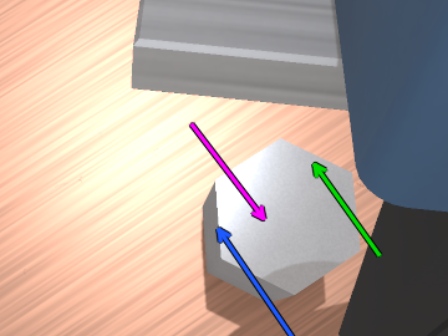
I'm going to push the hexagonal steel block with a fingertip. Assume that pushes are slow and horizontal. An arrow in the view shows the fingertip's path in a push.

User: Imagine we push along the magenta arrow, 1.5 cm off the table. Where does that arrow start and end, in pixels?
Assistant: From (192, 124) to (263, 218)

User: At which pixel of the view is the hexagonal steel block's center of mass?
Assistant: (273, 226)

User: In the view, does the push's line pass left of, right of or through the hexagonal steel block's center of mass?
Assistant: Through it

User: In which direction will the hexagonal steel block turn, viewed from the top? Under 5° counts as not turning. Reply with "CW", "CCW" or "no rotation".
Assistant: no rotation
